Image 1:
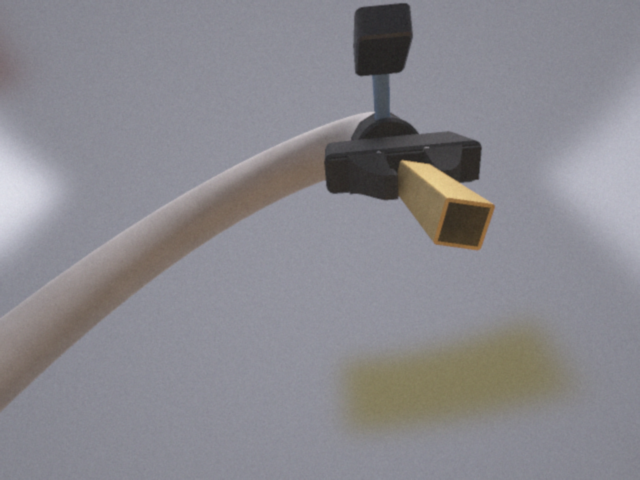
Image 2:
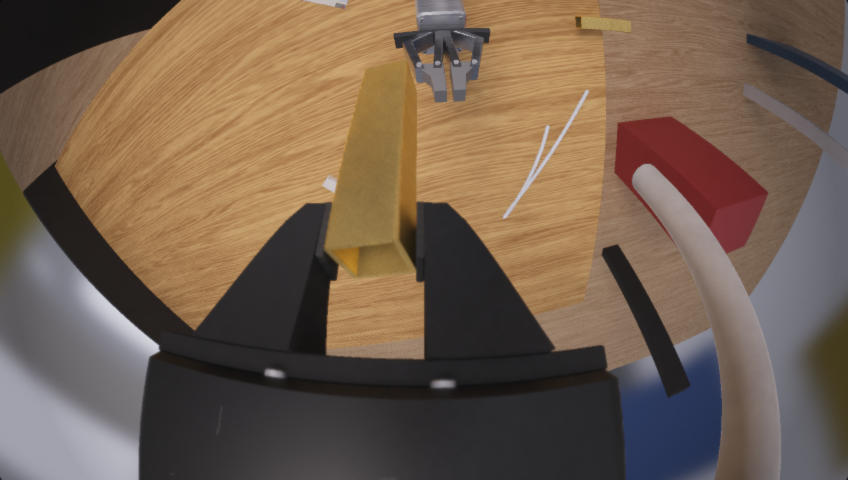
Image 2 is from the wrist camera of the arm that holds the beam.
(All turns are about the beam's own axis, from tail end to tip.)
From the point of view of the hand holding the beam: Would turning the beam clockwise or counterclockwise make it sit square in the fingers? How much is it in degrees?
13.5° clockwise
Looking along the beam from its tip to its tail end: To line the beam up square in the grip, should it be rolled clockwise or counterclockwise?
Counterclockwise
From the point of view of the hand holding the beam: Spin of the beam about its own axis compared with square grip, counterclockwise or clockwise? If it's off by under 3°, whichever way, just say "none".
Counterclockwise
